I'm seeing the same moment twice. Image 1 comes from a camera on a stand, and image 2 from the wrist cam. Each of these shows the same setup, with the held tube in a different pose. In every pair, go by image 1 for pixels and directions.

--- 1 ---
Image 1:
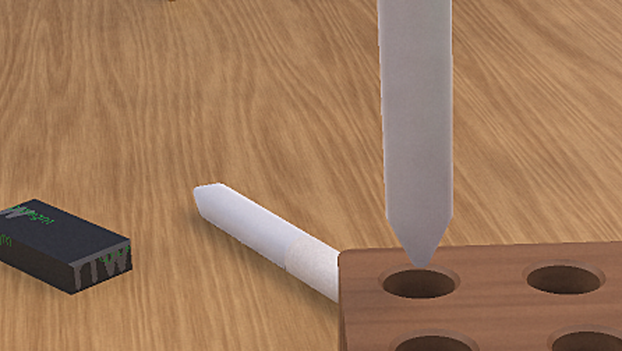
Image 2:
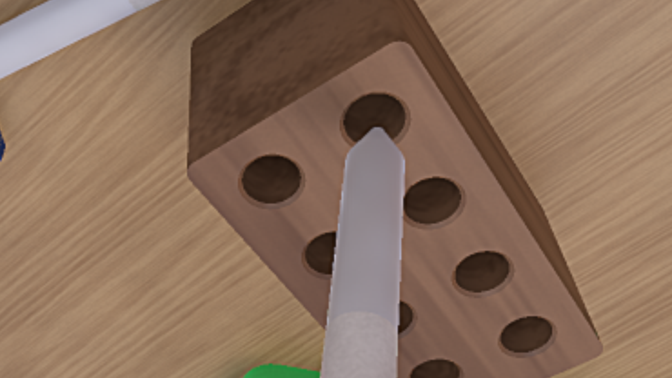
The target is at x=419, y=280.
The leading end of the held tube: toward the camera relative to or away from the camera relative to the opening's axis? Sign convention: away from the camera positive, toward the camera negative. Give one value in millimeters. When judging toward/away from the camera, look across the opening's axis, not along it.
-0.1
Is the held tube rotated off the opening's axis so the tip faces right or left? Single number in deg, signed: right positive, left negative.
2
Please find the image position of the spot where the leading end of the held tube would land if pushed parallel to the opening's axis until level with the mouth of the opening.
x=420, y=280

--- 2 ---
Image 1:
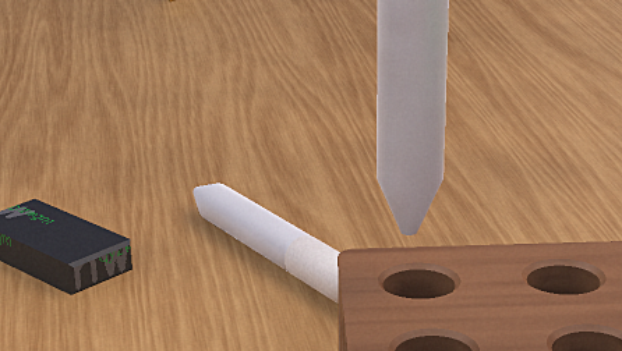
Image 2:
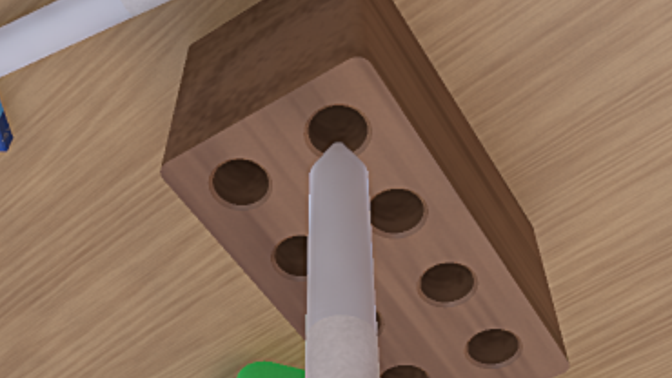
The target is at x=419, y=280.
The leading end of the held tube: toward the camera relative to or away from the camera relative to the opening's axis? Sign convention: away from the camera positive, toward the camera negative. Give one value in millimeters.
0.8
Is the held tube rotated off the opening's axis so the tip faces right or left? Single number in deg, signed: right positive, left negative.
0
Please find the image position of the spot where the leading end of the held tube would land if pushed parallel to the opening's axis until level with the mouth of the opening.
x=408, y=277

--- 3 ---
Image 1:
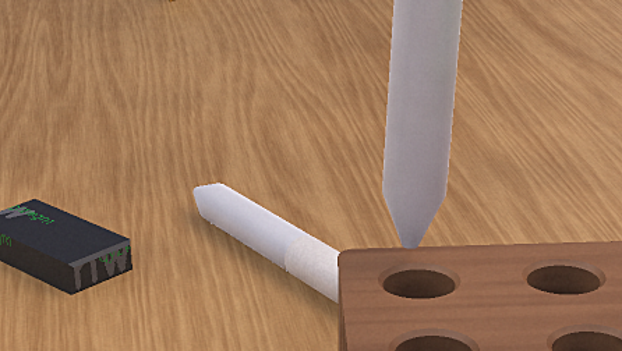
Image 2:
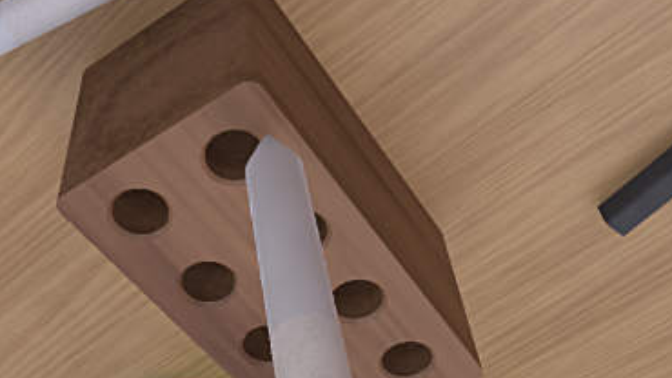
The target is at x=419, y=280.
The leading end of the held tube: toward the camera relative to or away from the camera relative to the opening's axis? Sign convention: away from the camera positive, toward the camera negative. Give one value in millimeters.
7.9
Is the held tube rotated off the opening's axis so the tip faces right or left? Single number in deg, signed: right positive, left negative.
-3
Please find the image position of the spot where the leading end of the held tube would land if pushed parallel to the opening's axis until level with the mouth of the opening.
x=409, y=258

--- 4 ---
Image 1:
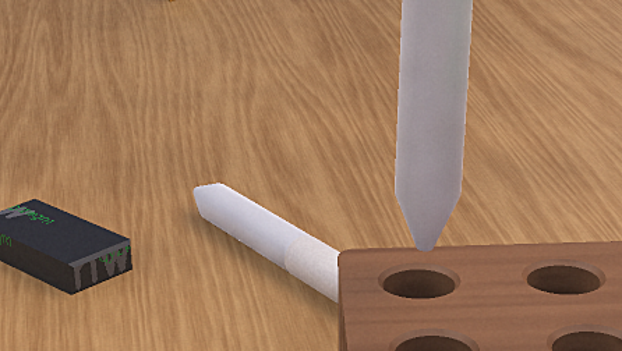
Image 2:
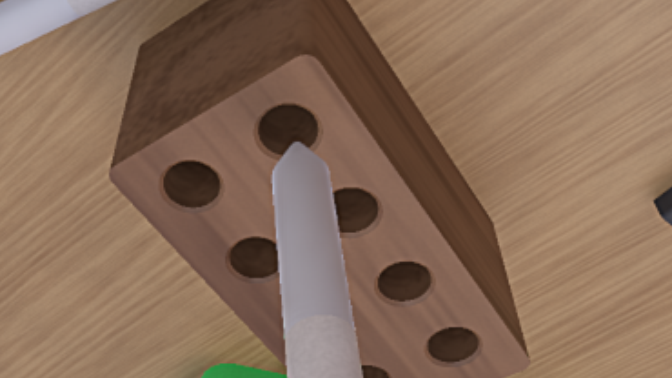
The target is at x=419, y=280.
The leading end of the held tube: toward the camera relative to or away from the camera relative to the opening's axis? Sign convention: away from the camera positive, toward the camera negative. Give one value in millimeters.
1.4
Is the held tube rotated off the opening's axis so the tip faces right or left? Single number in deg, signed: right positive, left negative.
-1
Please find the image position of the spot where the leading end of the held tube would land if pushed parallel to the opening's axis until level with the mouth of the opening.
x=424, y=276

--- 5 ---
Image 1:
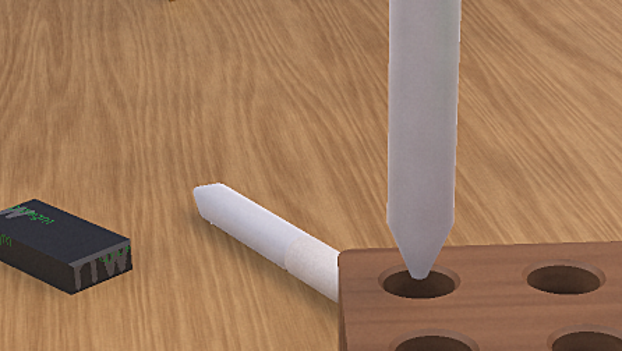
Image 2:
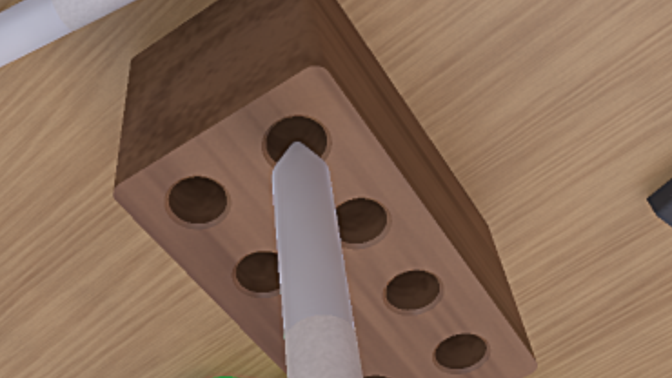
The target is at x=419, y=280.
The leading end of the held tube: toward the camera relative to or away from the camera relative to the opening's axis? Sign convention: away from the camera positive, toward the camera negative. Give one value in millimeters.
0.0
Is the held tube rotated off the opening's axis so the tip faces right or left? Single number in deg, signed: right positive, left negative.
0
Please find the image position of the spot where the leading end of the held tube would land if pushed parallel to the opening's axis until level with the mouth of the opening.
x=419, y=280
